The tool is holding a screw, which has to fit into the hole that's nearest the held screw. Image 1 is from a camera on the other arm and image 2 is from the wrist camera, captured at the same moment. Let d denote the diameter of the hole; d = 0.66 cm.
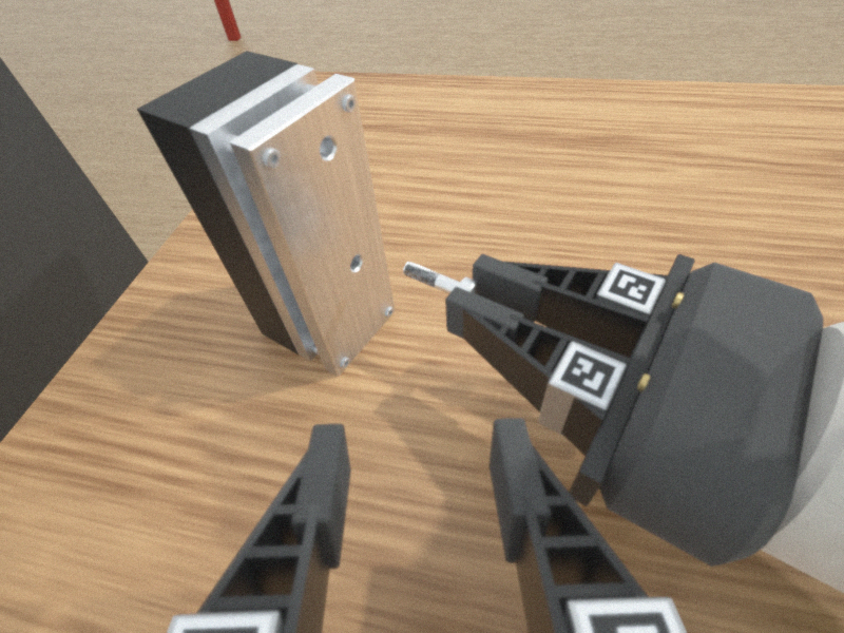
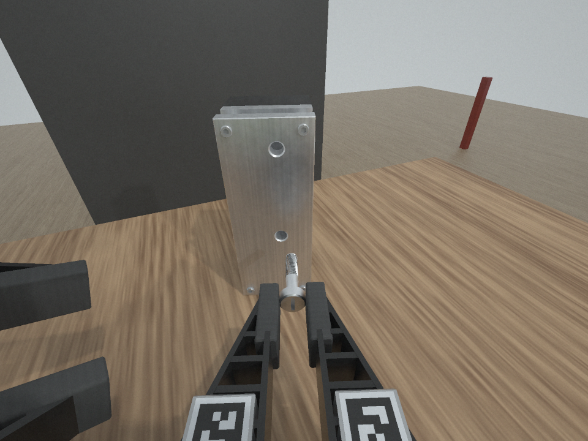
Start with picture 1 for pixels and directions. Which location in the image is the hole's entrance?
(356,263)

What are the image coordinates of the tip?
(407,268)

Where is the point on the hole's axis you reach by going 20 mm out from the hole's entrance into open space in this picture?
(396,280)

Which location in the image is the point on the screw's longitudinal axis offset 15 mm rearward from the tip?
(439,281)

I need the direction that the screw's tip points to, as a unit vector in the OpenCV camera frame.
[-0.83, -0.39, 0.39]

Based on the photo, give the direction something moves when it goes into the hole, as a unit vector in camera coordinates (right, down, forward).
[-0.83, -0.39, 0.39]

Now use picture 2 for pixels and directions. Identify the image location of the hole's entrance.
(281,236)

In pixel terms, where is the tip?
(291,257)

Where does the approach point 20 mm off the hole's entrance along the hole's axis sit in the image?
(280,259)

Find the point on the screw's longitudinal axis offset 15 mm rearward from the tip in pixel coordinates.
(292,278)

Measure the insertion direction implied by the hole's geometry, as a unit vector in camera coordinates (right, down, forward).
[-0.03, -0.56, 0.83]

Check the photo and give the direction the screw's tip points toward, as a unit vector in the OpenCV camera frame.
[-0.03, -0.56, 0.83]

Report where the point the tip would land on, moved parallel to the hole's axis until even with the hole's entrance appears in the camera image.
(290,232)

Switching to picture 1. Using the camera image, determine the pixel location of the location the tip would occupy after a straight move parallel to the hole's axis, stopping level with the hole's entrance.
(363,249)

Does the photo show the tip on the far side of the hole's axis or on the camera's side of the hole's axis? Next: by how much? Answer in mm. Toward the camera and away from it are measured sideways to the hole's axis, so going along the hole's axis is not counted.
1 mm to the far side

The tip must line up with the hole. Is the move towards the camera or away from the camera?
Towards

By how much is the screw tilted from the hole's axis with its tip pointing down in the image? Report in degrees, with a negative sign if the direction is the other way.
0.0

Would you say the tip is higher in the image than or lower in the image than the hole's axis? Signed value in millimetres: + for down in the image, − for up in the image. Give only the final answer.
-6

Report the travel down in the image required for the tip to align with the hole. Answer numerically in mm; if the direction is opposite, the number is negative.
6
